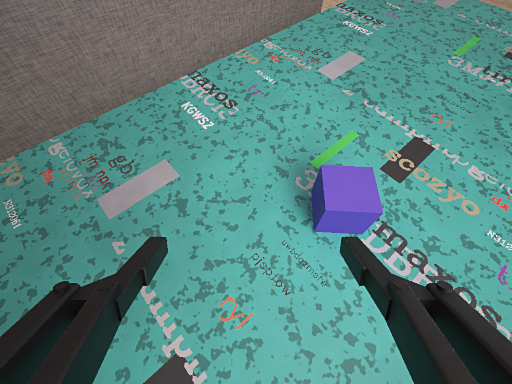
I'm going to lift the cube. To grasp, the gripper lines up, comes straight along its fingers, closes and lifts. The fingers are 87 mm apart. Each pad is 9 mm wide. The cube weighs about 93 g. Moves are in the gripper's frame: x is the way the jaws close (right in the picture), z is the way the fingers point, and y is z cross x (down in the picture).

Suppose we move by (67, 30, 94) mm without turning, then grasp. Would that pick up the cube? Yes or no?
No
